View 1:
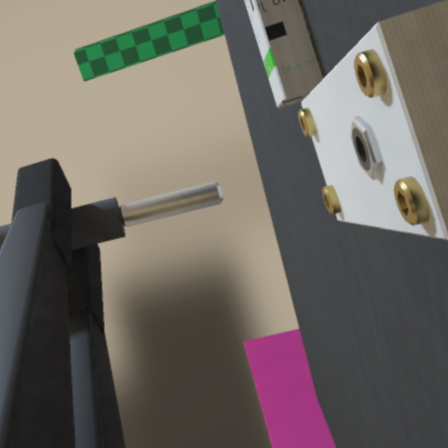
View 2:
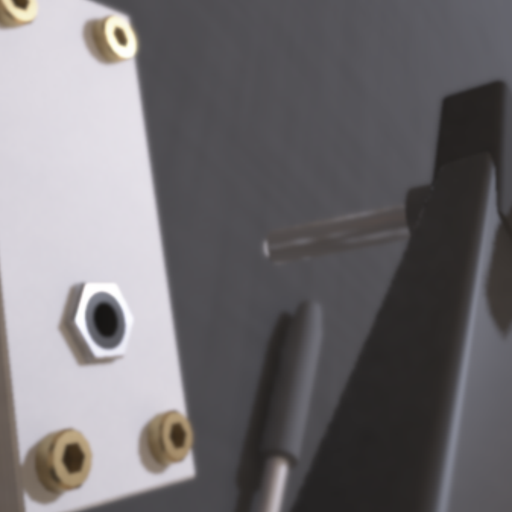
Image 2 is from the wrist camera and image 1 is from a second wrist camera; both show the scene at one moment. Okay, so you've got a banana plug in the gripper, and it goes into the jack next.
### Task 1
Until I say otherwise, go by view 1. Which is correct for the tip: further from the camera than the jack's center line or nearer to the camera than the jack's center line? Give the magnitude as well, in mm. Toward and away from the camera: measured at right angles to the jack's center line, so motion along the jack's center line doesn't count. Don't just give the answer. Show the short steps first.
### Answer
View 1: tip at (221, 191), jack at (361, 149)
View 2: tip at (270, 248), jack at (105, 319)
Let g be the gap along the axis, d the offset away from view 1's camera, and s the offset downward in view 1
s ≈ 0.5 mm
In view 1 it looks 23.0 mm out along the axis: 0.97 g + 0.24 d = 23.0
In view 2 it looks -2.8 mm across the axis (down is positive): -0.98 d - 0.17 s = -2.8
Solving: g = 23.0 mm, d = 2.8 mm
Answer: further, 2.8 mm
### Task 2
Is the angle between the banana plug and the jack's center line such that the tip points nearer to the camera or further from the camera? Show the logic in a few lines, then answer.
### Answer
Tip at (221, 191)
20 mm back along its center line: (109, 219)
If it were straight, that would be at (111, 222)
The difference has a component of 1.4 px nearer to the camera
At about 0.94 px/mm, that's 1.4 / 0.94 = 1.5 mm
Its tail end leans asin(1.5 / 20) = 4° that way, so its tip points further from the camera
Answer: further
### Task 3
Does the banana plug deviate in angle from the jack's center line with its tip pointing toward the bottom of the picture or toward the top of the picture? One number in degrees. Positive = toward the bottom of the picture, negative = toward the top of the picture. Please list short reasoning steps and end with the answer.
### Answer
Tip at (221, 191)
20 mm back along its center line: (109, 219)
If it were straight, that would be at (111, 222)
The difference has a component of 3.5 px toward the top of the picture
At about 5.61 px/mm, that's 3.5 / 5.61 = 0.6 mm
Its tail end leans asin(0.6 / 20) = 2° that way, so its tip points toward the bottom of the picture
Answer: +2
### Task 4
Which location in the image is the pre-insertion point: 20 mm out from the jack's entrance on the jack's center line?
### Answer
(238, 184)
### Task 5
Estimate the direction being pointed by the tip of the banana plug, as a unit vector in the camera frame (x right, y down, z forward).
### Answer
[0.96, -0.25, -0.12]
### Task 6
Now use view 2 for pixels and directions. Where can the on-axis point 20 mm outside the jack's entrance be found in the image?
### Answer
(253, 278)
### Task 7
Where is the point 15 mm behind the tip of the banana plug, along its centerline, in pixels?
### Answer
(392, 224)
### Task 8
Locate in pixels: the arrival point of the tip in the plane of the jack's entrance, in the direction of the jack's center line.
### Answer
(99, 297)
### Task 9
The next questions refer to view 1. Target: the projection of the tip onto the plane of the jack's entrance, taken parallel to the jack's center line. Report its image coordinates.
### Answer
(358, 153)
